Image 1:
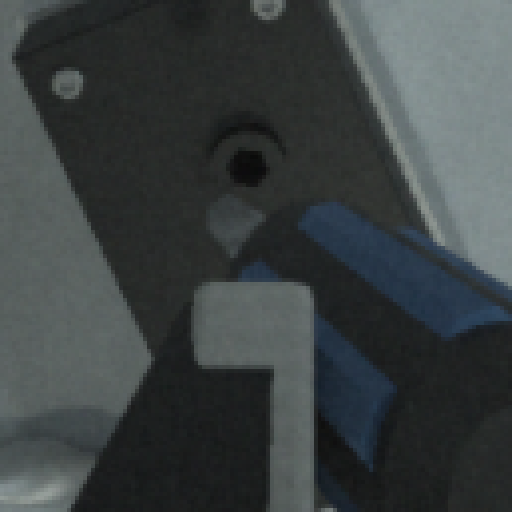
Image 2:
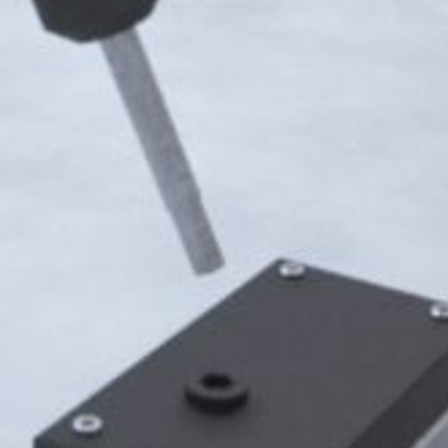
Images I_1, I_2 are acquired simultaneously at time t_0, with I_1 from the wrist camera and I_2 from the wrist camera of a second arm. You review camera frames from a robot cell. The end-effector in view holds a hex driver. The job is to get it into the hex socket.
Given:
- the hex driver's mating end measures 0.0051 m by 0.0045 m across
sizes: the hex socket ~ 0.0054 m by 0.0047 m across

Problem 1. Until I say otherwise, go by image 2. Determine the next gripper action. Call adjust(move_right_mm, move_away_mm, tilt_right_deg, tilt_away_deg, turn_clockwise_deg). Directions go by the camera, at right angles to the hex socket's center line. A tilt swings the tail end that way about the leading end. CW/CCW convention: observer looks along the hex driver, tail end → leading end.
adjust(1.8, 3.4, 23, -1, -23)
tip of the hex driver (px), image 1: (227, 218)
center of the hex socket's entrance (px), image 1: (247, 167)
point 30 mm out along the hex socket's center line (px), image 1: (236, 300)
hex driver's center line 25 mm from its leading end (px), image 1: (281, 266)
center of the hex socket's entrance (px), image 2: (217, 381)
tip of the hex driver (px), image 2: (209, 267)
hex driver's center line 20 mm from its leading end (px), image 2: (157, 135)
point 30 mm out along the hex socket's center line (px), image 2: (227, 185)
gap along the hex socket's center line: 19.3 mm
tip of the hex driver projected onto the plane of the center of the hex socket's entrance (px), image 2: (203, 392)
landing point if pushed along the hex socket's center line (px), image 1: (235, 140)
